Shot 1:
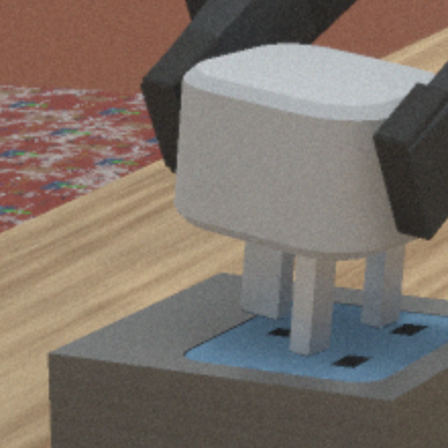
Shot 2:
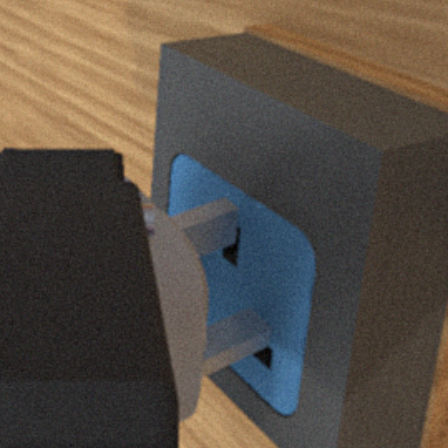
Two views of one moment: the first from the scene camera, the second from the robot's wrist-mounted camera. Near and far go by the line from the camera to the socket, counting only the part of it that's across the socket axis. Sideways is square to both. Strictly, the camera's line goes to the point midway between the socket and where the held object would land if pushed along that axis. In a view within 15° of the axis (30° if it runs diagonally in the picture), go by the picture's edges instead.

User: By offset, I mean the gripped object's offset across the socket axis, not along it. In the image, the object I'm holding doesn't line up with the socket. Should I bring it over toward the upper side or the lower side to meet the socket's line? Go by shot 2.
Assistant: lower

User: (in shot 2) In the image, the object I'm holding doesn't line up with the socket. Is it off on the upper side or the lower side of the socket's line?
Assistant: upper

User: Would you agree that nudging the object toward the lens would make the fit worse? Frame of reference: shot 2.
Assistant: Yes

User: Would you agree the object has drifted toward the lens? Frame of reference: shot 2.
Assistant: Yes

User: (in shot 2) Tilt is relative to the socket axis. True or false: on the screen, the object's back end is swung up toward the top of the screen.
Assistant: False

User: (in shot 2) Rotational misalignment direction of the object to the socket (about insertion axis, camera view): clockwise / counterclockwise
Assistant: clockwise

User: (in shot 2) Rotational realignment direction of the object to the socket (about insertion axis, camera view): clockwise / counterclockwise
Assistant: counterclockwise

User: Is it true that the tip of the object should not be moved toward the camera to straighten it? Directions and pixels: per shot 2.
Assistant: Yes
